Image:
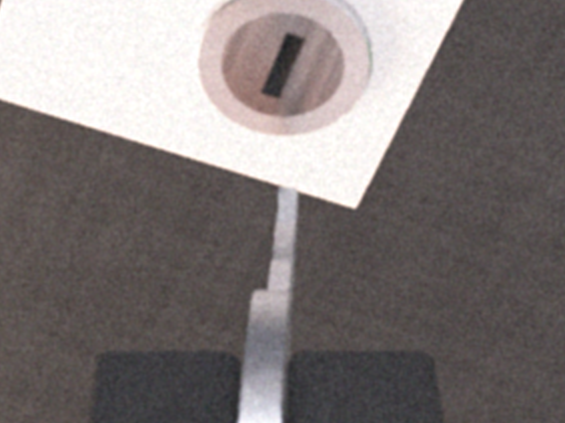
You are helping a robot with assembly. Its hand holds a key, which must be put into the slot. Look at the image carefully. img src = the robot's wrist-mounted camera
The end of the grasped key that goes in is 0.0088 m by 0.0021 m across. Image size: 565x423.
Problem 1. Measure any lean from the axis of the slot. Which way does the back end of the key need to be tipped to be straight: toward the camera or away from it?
The back end needs to be tipped away from the camera.

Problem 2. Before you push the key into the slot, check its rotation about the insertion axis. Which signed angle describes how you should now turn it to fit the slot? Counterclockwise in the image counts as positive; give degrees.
-20°

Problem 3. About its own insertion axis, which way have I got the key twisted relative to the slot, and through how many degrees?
Counterclockwise, through 20 degrees.

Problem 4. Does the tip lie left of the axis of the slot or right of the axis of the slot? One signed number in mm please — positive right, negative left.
1.2

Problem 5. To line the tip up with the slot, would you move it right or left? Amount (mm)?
left, 1.2 mm

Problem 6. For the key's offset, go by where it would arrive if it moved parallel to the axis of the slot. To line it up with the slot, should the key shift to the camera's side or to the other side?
the camera's side

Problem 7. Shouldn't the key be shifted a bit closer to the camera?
Yes

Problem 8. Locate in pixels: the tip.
(288, 206)

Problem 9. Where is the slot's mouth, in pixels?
(282, 65)

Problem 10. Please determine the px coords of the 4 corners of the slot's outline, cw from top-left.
(286, 31), (306, 38), (279, 99), (259, 92)

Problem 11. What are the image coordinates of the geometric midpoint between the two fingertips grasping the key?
(264, 396)

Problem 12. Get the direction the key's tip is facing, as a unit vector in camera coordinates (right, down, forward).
[0.06, -0.32, 0.95]

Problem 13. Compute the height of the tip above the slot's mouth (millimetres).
7.5 mm
